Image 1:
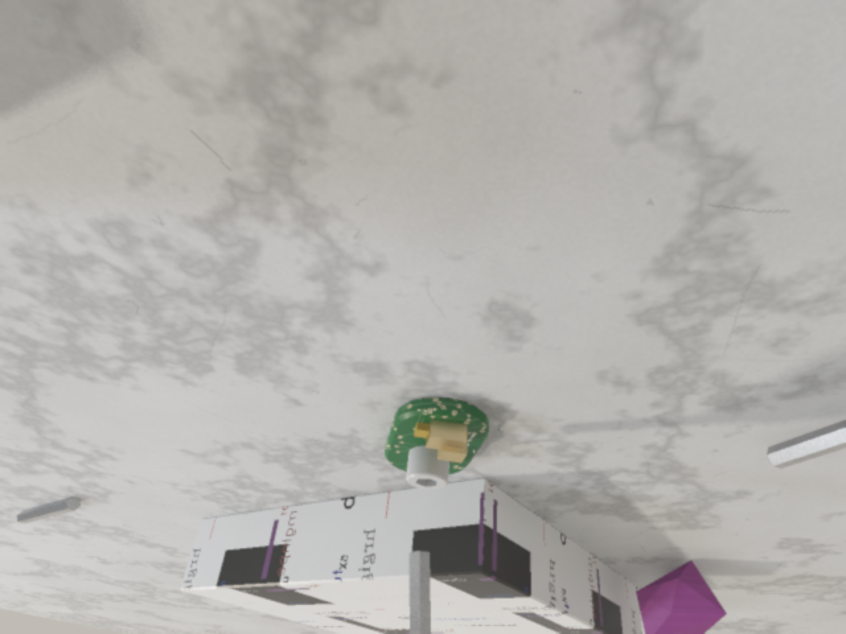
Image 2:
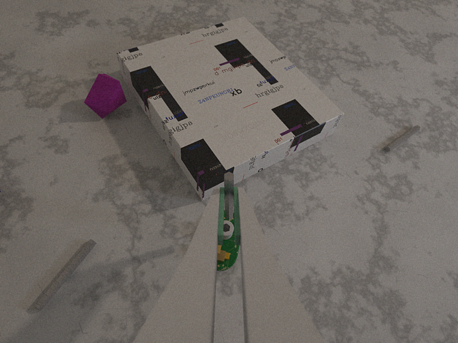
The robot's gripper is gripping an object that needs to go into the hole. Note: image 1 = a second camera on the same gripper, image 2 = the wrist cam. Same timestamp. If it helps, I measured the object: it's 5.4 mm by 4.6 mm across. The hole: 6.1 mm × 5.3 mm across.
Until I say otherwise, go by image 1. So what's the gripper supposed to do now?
Swing the object's tail end 6° left, pivoting on its tip. Twist it 11° clockwise, as seen from its tail end. Shift the object 1 mm toward the camera. Then push it straight in.
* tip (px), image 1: (419, 552)
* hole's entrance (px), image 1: (427, 482)
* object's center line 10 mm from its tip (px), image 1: (420, 600)
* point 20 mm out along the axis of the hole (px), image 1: (419, 568)
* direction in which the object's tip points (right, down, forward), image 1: [-0.02, -0.82, 0.57]
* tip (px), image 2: (229, 216)
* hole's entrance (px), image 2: (225, 227)
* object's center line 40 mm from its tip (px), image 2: (229, 180)
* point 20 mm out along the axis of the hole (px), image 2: (228, 214)
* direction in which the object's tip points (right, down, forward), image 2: [0.00, 0.54, 0.84]
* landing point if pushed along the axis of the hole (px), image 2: (226, 226)
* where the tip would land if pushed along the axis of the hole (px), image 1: (425, 483)

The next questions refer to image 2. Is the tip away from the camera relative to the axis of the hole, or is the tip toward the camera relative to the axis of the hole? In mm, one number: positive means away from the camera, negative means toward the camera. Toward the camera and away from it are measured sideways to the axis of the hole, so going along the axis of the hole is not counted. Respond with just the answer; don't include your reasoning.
1
